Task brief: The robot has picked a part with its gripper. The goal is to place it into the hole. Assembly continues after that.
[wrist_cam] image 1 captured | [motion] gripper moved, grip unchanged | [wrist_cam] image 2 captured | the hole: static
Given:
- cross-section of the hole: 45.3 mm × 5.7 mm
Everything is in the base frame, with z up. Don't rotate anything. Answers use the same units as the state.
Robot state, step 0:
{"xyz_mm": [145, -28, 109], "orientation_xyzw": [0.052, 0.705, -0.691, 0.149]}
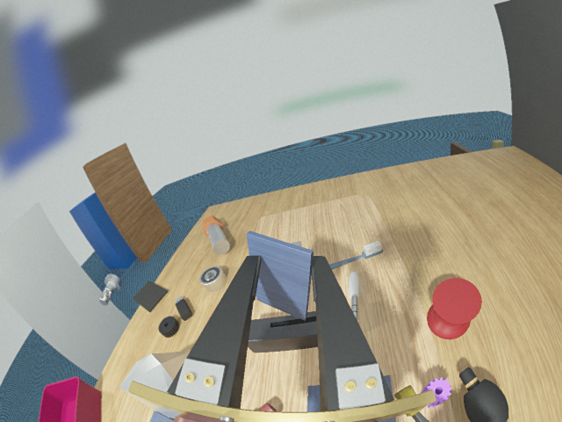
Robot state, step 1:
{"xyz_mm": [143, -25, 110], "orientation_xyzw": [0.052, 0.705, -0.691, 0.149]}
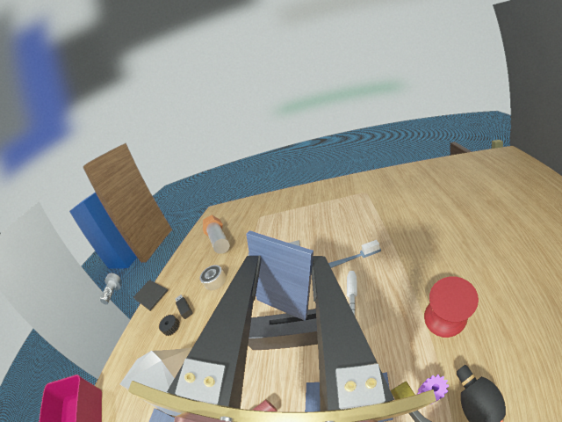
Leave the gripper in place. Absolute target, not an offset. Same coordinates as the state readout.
[143, -25, 110]
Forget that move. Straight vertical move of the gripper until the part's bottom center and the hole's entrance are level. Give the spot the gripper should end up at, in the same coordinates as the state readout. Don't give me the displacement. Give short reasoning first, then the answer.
Now at [143, -25, 110]
Move by [0, 0, -32]
x: 143 + 0 = 143
y: -25 + 0 = -25
z: 110 - 32 = 78
=> [143, -25, 78]
